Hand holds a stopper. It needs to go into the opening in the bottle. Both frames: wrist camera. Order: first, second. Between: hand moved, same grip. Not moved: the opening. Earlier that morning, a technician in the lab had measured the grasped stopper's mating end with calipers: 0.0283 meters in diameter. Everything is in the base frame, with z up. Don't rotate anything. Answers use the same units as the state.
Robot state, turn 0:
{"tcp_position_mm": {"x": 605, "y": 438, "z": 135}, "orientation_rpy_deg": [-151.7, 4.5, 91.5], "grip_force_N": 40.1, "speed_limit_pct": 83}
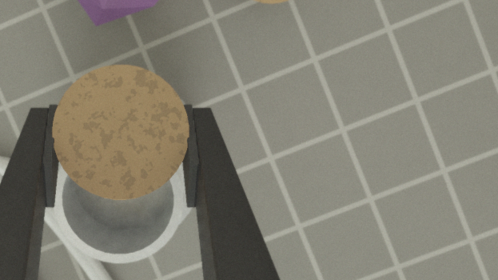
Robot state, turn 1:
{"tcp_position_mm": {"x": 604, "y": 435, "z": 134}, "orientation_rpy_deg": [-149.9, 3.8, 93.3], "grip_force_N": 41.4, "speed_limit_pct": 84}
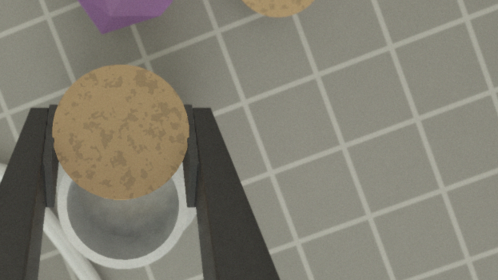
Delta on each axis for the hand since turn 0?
{"x": -1, "y": -3, "z": -1}
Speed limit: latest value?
84%
